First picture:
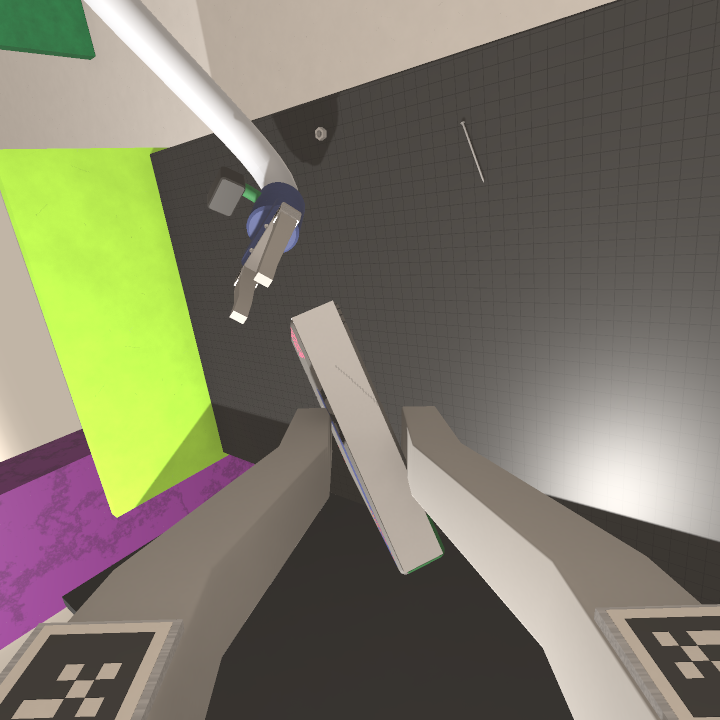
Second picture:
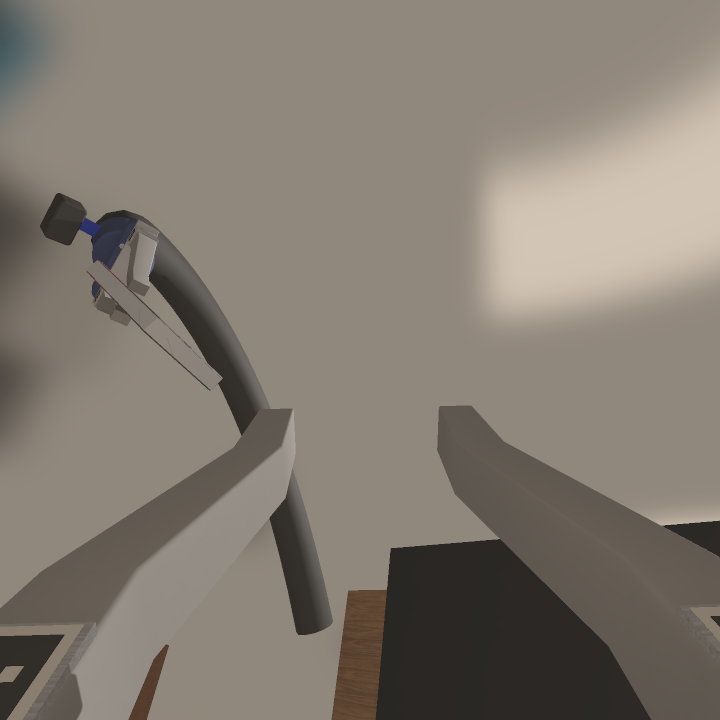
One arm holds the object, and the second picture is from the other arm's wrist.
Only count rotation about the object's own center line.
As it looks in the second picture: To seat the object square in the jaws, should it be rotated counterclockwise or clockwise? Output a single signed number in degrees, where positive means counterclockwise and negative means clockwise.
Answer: 23
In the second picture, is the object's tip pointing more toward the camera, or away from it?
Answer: toward
